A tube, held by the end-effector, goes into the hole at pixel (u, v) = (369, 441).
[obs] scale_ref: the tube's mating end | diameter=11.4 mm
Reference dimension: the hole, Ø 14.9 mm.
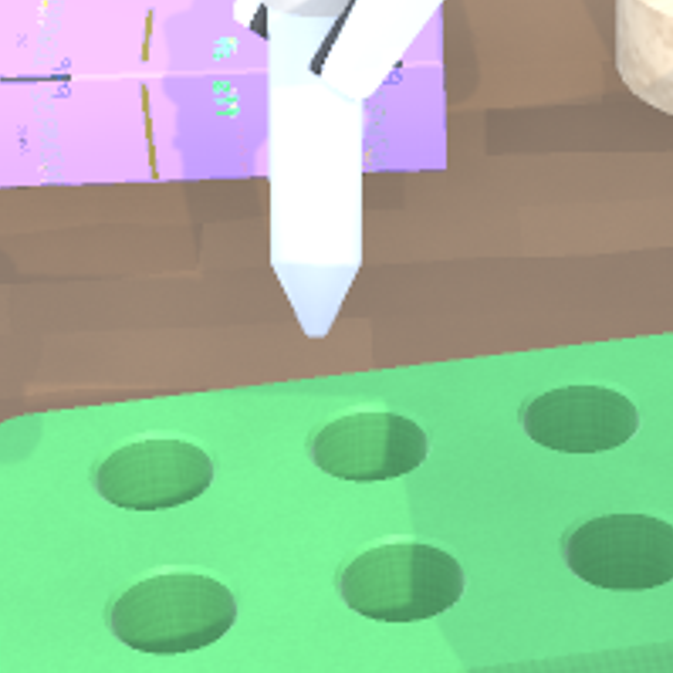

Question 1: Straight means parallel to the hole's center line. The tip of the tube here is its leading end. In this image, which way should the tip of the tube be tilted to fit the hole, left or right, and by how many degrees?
Right, 4 degrees

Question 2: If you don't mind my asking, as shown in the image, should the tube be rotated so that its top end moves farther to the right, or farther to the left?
Its top end should move 4° farther to the left.

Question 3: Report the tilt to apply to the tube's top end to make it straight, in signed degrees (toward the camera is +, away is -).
+6°

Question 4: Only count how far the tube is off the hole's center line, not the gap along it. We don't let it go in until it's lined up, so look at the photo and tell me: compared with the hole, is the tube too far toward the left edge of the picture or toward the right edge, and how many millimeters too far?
Toward the left edge, 6 mm

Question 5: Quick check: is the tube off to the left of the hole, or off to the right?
It's off to the left.

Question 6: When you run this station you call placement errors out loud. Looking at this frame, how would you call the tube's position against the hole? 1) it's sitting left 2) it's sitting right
1

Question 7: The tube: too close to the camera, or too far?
Too far

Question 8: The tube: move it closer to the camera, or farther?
Closer
